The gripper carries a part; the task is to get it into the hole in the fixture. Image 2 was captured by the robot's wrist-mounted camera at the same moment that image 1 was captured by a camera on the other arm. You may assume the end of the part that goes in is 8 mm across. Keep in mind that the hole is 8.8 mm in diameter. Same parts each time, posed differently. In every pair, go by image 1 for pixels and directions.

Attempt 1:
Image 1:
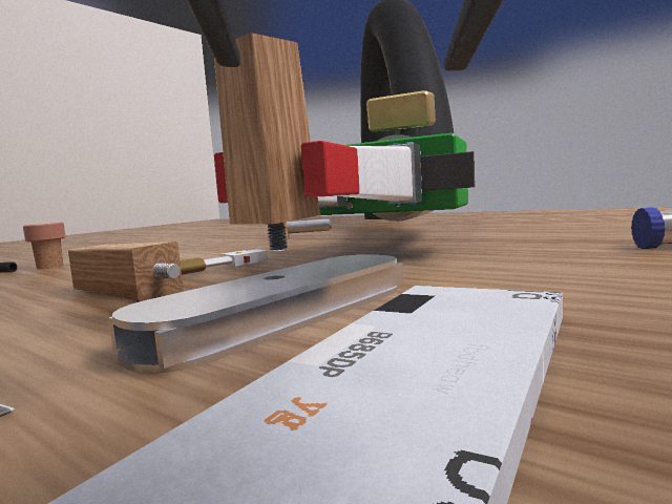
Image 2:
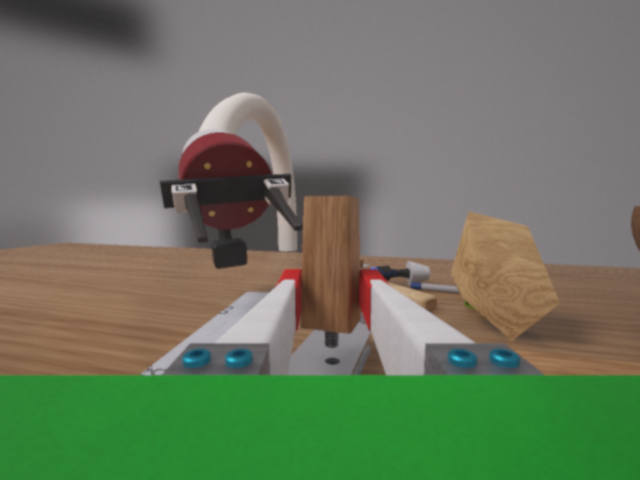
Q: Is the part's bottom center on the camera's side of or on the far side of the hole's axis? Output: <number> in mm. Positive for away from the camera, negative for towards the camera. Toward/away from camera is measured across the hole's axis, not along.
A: 3

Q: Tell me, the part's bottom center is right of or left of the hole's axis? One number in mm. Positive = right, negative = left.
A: 3

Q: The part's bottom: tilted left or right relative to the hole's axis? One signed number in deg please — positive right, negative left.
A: 1.5

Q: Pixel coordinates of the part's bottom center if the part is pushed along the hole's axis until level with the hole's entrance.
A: (280, 275)

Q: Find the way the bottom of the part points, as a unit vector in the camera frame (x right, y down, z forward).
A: [0.09, 0.98, 0.17]

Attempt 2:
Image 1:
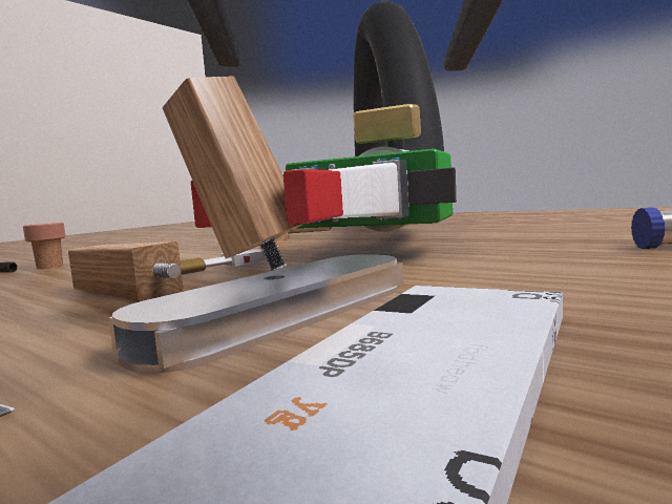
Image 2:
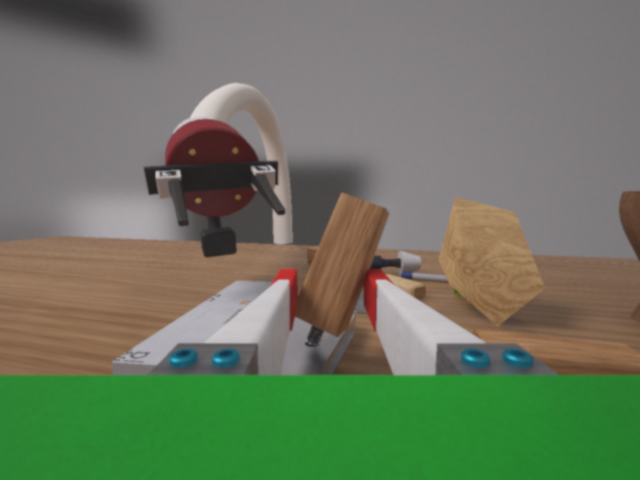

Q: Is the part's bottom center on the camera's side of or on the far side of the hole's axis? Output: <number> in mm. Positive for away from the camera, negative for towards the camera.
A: 4

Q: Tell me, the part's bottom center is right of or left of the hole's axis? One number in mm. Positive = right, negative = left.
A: 2

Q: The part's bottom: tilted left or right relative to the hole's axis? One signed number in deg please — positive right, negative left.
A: 19.4

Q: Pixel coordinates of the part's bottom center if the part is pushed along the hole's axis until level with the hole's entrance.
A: (279, 275)

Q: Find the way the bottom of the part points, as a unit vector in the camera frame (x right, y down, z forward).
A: [0.41, 0.91, 0.03]

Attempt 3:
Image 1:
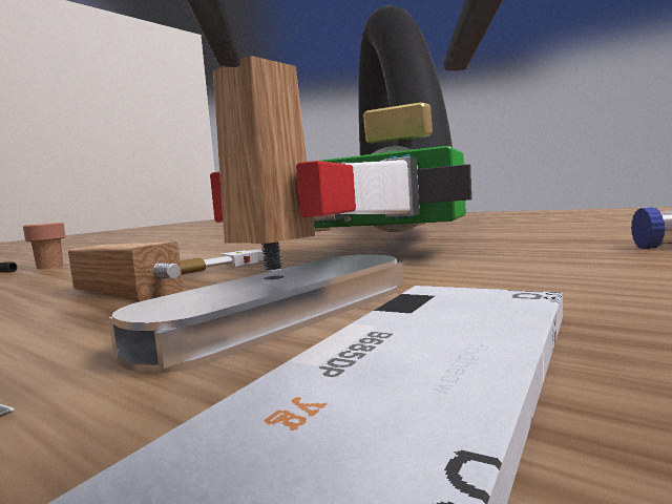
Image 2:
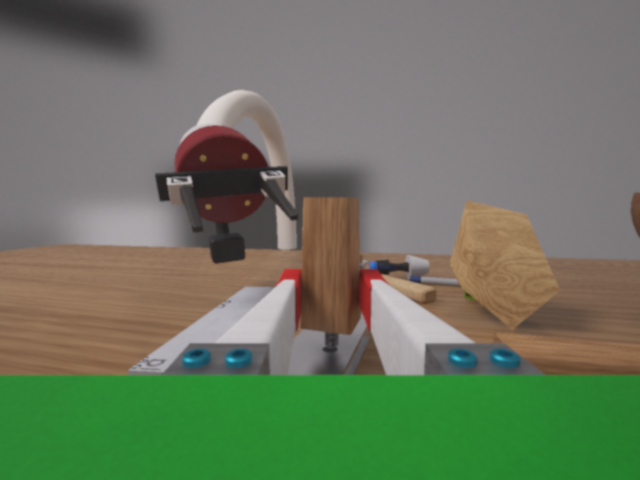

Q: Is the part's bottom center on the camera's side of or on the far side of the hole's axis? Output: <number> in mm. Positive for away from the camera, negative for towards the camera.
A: 1

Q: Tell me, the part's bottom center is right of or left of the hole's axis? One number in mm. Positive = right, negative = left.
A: 0

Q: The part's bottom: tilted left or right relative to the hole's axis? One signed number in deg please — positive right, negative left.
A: 0.1

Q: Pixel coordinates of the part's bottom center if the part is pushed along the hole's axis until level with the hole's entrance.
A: (273, 277)

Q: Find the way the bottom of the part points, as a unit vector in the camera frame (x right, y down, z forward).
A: [0.07, 0.99, 0.11]

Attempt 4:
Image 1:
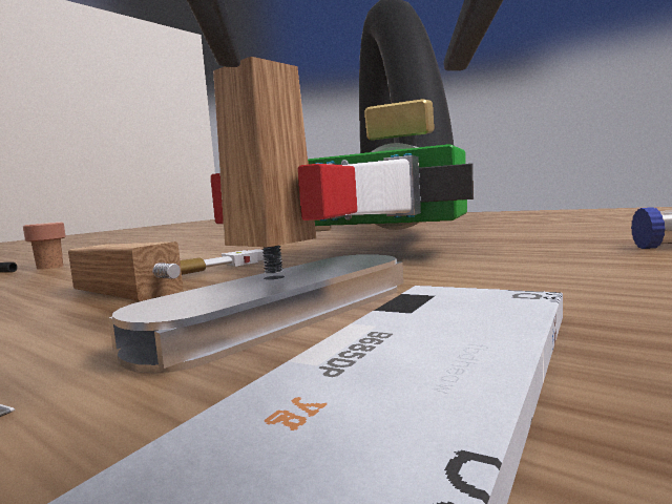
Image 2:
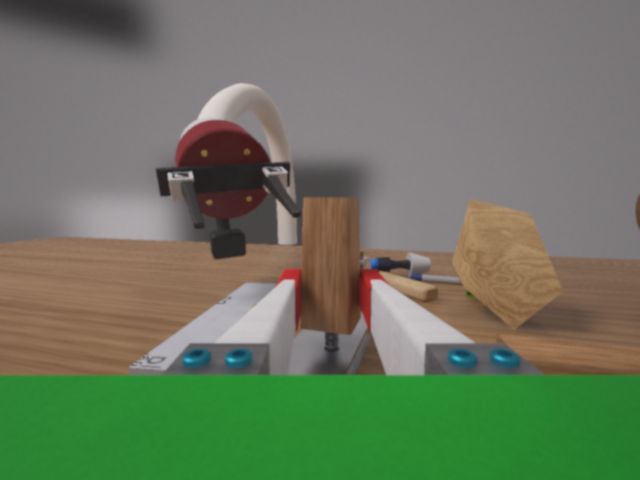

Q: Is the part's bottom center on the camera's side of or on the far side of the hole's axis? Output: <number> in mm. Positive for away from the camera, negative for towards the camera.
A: 0

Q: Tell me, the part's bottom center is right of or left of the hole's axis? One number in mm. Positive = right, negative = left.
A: 0

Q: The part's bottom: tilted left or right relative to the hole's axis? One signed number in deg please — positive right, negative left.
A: 0.0

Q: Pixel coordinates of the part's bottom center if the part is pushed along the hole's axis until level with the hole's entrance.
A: (274, 277)

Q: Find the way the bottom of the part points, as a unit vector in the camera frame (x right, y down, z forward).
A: [0.07, 0.99, 0.13]

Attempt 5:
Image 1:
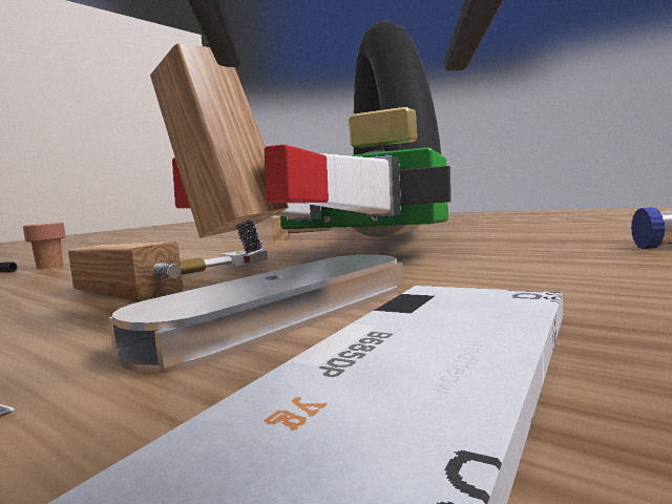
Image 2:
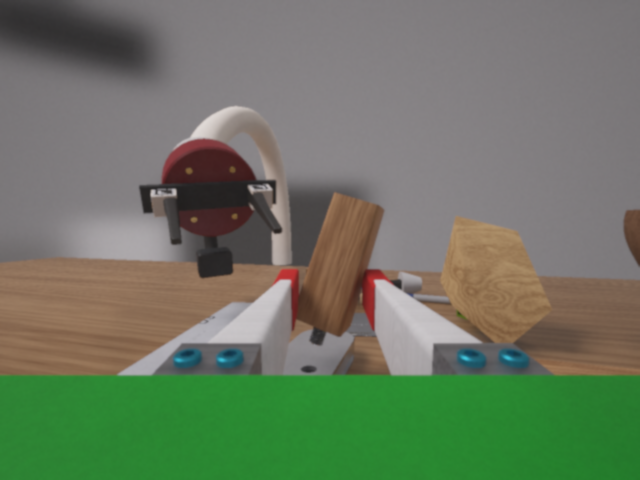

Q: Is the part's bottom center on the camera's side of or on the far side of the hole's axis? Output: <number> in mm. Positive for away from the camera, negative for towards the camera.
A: -4

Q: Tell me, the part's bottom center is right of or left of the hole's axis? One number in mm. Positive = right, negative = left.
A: -7

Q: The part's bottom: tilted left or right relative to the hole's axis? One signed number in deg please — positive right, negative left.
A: 13.7

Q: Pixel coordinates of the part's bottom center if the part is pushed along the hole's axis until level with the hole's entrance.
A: (257, 281)

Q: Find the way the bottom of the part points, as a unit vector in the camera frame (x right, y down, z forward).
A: [0.33, 0.94, -0.01]

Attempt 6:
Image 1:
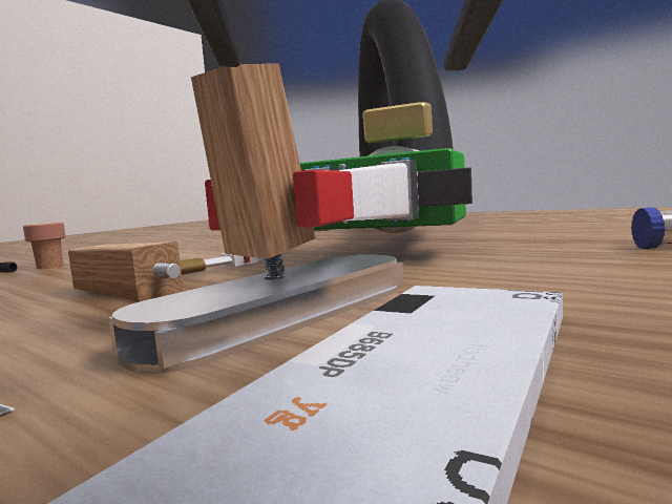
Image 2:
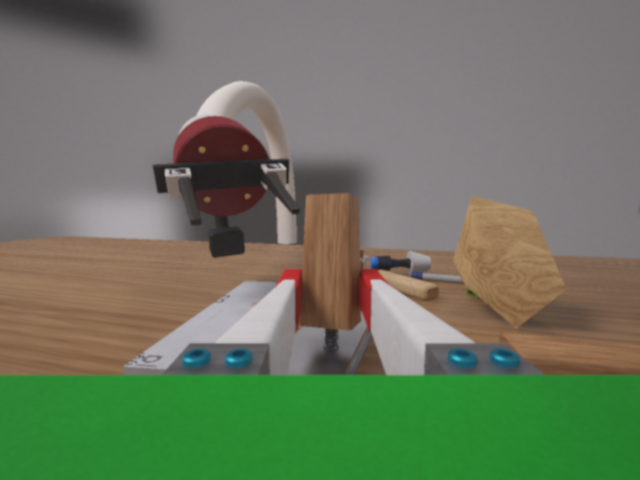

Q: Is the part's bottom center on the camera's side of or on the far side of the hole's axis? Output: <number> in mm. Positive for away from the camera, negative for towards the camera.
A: 2

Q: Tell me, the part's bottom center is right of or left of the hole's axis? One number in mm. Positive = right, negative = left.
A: 1

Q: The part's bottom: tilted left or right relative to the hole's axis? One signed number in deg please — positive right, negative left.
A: 6.1

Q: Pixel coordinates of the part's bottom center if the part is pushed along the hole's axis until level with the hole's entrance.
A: (276, 276)

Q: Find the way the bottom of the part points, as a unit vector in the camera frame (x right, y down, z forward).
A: [0.15, 0.95, 0.28]
